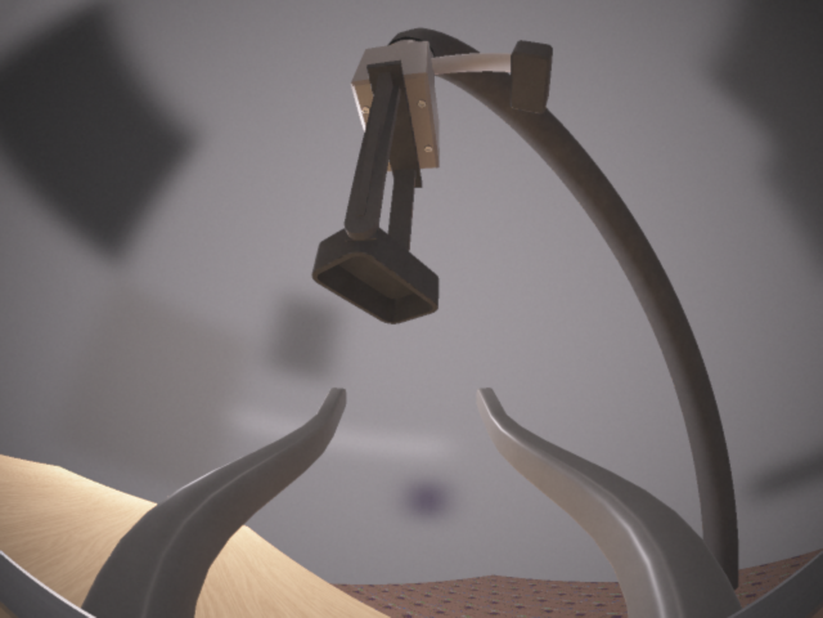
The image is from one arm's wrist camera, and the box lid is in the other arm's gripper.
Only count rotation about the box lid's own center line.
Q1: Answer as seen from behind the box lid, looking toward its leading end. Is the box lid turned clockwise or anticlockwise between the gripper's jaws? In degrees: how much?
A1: Clockwise, 29°

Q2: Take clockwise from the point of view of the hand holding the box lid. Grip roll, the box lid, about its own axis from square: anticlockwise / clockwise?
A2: Clockwise

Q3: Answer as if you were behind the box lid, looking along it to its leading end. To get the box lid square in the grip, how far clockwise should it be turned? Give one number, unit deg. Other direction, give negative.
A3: -29
